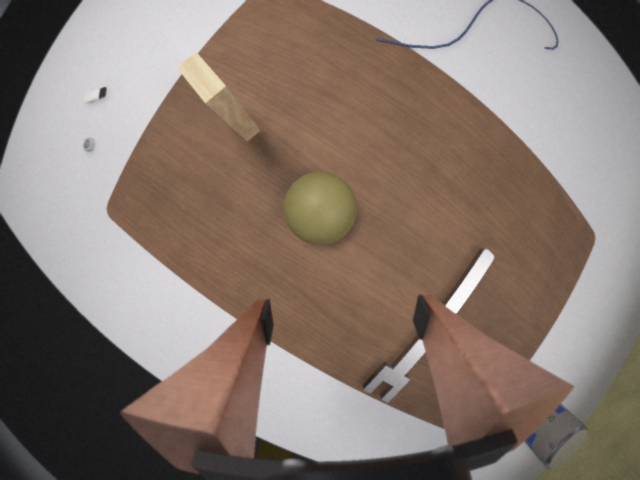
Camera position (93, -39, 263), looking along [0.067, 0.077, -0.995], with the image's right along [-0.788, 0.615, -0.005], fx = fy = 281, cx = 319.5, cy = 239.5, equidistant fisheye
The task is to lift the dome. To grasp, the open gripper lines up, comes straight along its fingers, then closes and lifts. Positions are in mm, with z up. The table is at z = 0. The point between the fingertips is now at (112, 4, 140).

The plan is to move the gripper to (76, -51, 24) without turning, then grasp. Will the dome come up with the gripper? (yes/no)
no
